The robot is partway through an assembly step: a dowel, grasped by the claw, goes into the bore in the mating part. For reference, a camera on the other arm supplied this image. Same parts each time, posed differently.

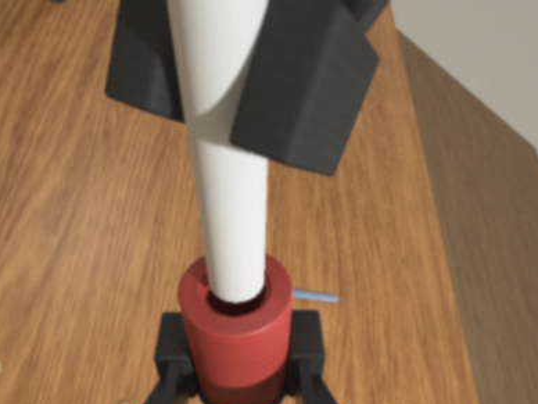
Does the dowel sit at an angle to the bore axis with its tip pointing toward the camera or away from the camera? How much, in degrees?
away, 3°
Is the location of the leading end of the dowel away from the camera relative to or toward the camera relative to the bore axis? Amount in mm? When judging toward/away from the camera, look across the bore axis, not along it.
away, 1.8 mm
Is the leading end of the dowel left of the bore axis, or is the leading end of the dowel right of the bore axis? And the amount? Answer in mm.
right, 0.4 mm

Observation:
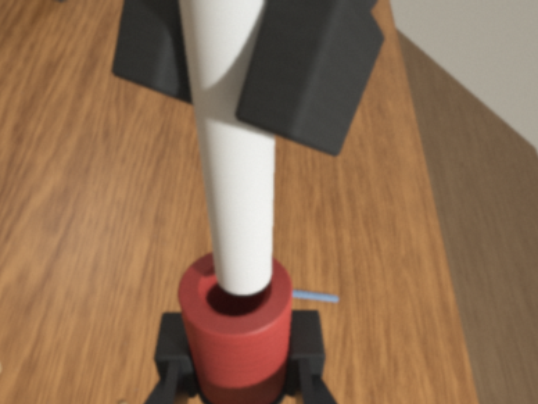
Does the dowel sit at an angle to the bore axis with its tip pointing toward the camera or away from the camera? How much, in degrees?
0°
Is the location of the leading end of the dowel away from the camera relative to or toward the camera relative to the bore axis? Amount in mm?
away, 2.3 mm
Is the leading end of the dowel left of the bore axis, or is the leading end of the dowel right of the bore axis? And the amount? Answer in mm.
right, 1.9 mm

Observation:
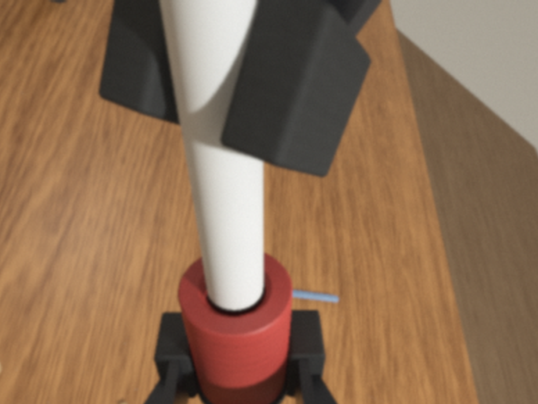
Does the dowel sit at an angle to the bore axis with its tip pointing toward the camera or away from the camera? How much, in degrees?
0°
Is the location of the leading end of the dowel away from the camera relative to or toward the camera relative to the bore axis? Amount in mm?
0.0 mm
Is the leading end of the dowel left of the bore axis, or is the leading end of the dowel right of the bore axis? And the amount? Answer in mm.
0.0 mm

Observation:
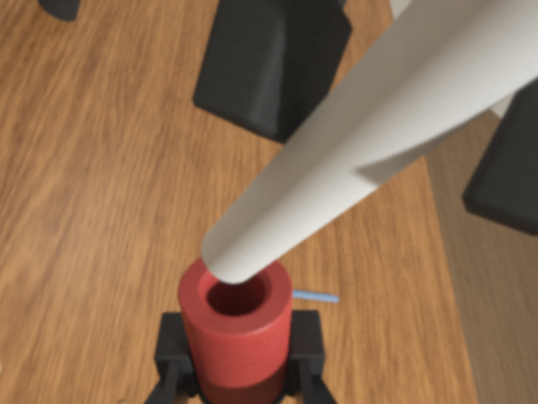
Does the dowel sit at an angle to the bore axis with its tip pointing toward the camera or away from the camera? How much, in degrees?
away, 24°
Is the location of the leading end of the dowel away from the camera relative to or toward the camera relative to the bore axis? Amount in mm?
0.0 mm
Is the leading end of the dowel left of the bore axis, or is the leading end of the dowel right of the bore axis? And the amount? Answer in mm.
left, 0.4 mm

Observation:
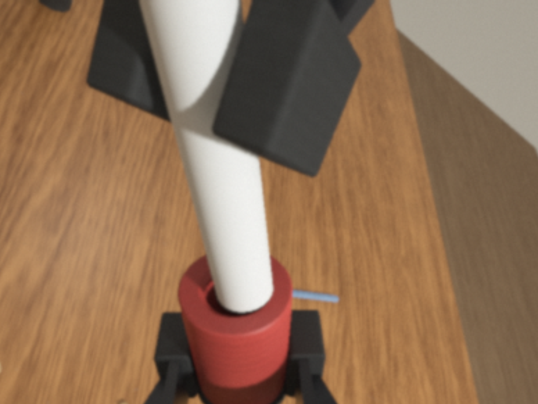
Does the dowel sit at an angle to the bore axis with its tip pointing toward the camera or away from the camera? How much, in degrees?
toward, 3°
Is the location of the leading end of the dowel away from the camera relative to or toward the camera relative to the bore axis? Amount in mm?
toward, 1.3 mm
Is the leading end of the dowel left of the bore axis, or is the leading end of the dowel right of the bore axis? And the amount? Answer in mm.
right, 1.9 mm

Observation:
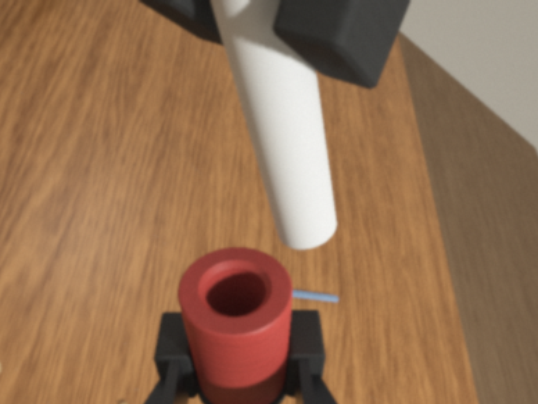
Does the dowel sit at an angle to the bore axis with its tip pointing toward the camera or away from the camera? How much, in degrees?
0°
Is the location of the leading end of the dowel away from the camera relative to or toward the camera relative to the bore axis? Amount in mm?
away, 7.0 mm
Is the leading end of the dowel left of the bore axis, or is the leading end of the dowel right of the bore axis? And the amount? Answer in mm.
right, 13.8 mm
